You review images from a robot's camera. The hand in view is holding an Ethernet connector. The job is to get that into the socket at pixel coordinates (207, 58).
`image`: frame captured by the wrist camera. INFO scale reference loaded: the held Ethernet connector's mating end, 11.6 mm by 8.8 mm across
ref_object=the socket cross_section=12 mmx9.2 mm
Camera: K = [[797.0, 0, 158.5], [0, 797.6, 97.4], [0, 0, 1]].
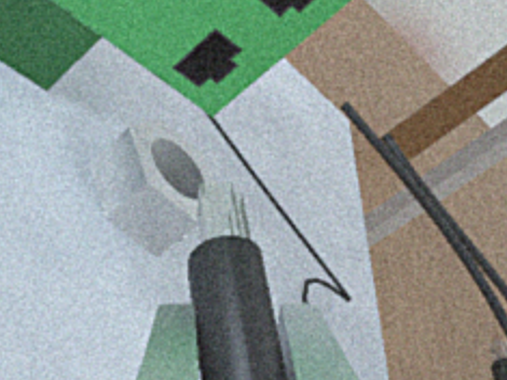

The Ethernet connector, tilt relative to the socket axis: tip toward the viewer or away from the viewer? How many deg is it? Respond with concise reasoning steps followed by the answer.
If it were straight, the Ethernet connector would be seen about 45° from end-on
It's seen about 51° from end-on
Its back end leans 51 - 45 = 6° away from the viewer, so its tip points toward the viewer
So: toward, 6 degrees
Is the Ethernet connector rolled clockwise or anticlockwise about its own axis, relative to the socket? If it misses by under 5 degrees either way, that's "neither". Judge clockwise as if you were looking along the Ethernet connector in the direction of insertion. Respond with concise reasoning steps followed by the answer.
Across its tip, its midline runs from [192, 201] to [235, 199]
Matched to the socket, that would run from [198, 191] to [228, 208]
So it's rolled about 42° anticlockwise
So: anticlockwise
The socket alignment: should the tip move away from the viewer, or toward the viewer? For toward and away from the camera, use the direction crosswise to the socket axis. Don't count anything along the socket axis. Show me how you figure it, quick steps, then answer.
Tip at [214, 200], socket at [207, 58]
Gap along the axis ≈ 21.1 mm
Pushed straight in, it lands at [205, 134]
Its miss has a component of 74.7 px away from the viewer
Scale that way ≈ 3.66 px/mm
Offset = 74.7 / 3.66 = 20.4 mm
So: toward
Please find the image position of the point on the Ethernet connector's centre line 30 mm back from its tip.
[235, 331]
